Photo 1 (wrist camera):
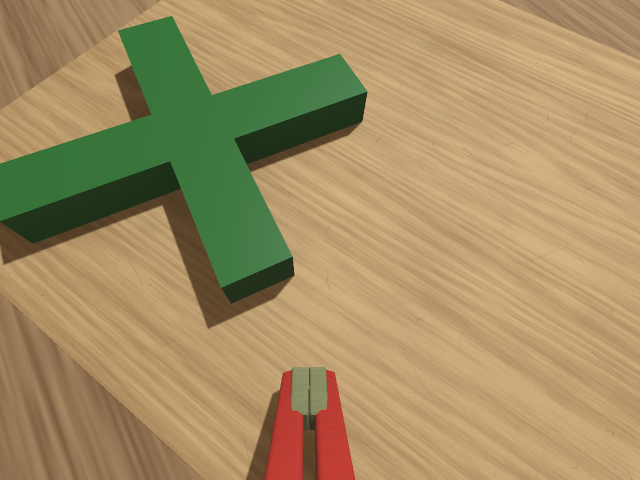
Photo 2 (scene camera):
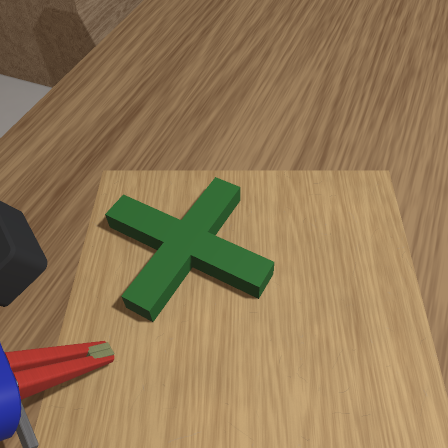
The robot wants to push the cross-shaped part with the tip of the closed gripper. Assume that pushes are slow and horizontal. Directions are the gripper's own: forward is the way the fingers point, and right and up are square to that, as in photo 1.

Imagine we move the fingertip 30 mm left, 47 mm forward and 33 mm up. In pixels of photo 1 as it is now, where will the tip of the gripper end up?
[237, 229]

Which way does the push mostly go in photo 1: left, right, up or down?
up

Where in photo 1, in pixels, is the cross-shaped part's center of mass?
[197, 141]

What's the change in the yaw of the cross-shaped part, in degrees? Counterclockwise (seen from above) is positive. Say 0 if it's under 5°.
0
